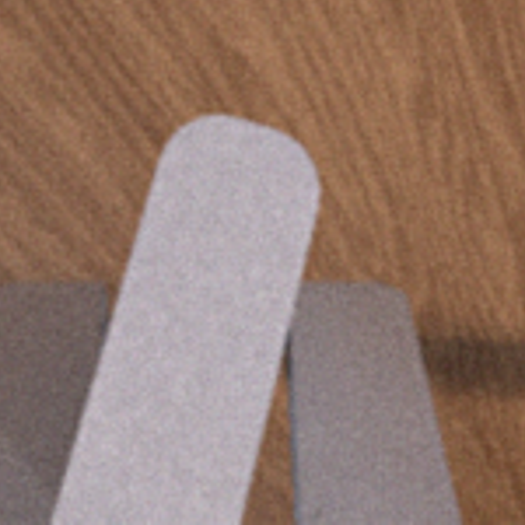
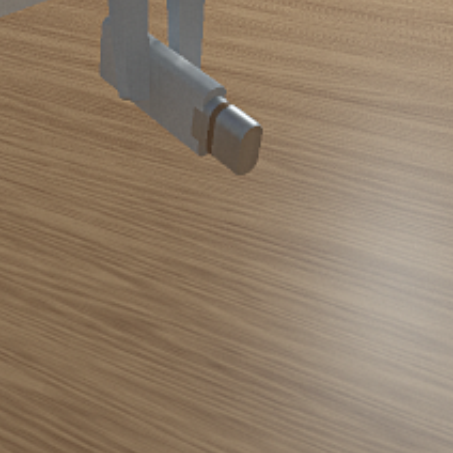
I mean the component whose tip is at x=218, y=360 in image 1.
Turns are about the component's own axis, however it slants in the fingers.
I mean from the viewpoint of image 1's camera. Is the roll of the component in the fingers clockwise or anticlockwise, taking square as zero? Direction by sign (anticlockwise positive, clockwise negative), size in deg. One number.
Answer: -17
